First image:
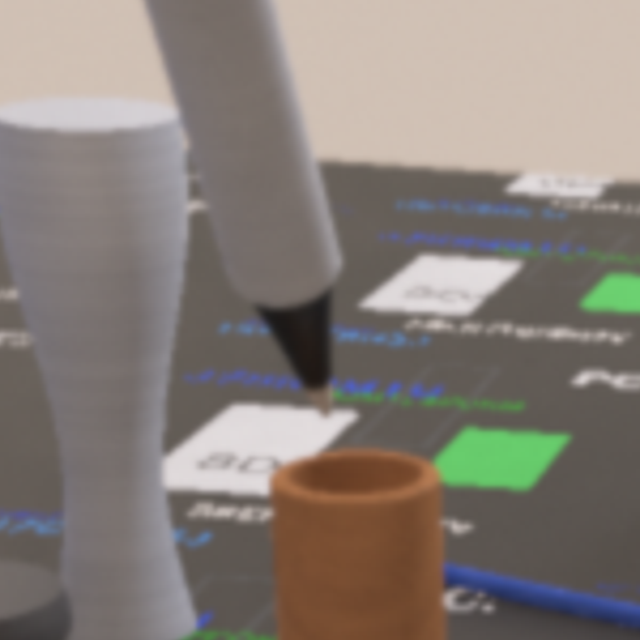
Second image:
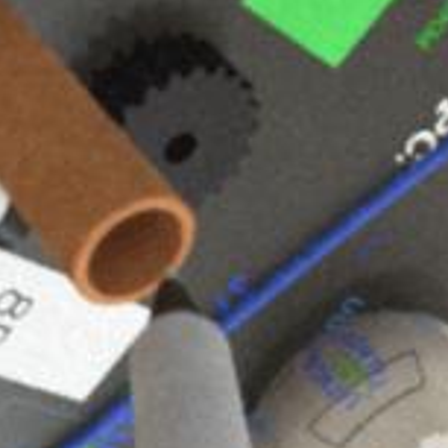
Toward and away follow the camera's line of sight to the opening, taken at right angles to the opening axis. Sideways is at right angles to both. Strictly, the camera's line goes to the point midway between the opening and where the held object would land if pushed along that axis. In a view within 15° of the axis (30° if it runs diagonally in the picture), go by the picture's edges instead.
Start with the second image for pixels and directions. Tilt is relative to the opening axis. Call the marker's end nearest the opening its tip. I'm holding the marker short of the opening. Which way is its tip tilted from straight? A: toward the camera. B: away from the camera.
B

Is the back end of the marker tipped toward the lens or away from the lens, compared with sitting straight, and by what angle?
Toward the lens, 32.4°

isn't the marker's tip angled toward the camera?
no

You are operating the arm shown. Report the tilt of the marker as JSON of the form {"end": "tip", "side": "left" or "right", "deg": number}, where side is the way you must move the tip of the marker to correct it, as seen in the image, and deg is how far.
{"end": "tip", "side": "left", "deg": 12.1}

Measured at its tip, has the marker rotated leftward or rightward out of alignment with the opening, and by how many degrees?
Rightward, 12.1°

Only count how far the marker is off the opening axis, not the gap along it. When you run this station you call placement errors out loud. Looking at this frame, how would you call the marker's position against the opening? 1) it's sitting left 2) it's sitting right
2

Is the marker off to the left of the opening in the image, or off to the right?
It's off to the right.

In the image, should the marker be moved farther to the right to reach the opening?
No

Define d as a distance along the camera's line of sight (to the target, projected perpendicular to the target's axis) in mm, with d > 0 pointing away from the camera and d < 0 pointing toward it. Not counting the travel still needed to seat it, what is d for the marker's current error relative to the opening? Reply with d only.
-2.6

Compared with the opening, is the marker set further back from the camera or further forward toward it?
Further forward

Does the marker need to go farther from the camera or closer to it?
Farther from the camera, by 2.6 mm.
